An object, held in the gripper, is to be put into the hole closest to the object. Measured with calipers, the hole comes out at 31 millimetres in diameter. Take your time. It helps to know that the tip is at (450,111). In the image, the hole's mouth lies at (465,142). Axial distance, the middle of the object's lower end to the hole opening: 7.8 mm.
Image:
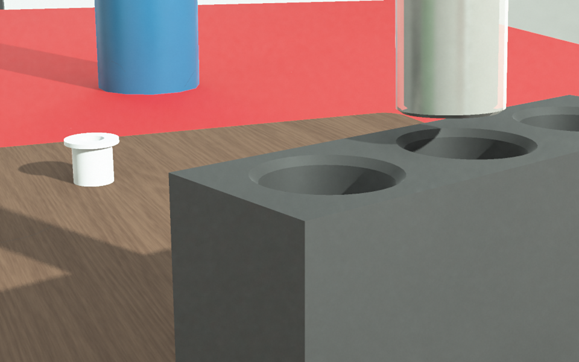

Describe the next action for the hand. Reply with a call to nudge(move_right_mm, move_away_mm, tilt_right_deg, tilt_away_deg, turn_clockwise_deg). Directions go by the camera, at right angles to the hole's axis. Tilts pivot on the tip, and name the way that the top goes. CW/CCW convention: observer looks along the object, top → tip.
nudge(4.2, -0.4, 2, -3, 0)
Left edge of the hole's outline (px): (403,140)
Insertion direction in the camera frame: [0.00, 0.96, 0.26]
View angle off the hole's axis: 77°
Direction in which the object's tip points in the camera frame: [0.03, 0.98, 0.21]
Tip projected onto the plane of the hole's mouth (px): (449,141)
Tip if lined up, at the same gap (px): (467,112)
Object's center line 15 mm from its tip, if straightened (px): (452,51)
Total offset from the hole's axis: 4.2 mm
